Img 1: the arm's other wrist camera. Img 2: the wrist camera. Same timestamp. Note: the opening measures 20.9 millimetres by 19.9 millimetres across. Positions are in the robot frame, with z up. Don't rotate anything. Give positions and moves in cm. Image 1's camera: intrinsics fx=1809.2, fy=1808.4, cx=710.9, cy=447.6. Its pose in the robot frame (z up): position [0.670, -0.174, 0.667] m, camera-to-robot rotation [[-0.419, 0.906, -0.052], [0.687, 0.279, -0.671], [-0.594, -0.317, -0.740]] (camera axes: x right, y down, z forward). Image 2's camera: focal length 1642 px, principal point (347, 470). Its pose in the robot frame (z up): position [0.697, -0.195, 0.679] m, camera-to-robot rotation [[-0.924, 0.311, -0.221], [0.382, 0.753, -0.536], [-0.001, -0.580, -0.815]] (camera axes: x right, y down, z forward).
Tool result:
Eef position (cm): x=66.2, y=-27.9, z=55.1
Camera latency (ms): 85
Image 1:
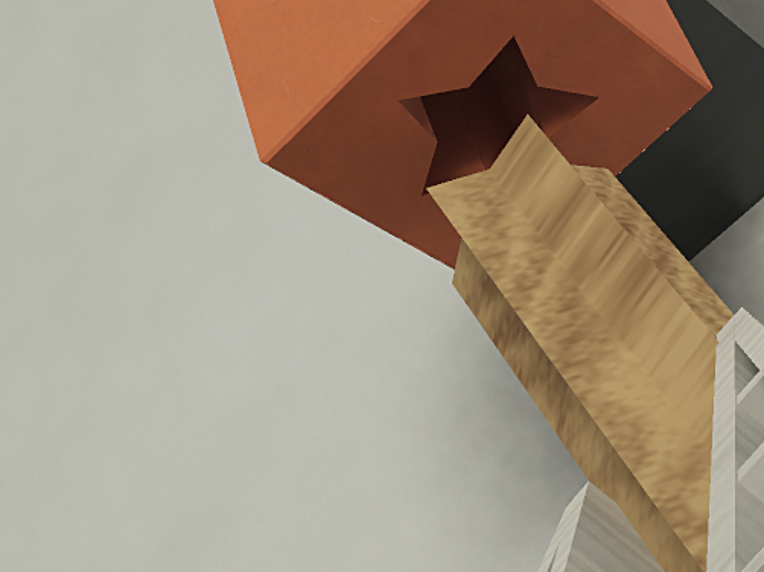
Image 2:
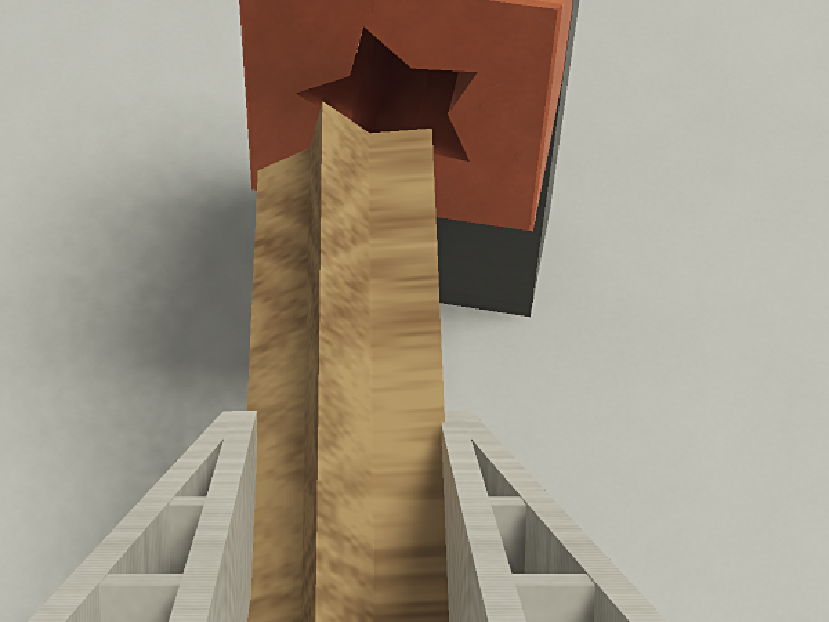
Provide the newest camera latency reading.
85 ms

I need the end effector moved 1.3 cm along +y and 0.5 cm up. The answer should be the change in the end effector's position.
x=0.0, y=1.3, z=0.5

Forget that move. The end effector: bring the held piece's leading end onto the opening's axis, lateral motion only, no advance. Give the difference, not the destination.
x=-0.3, y=0.2, z=0.3
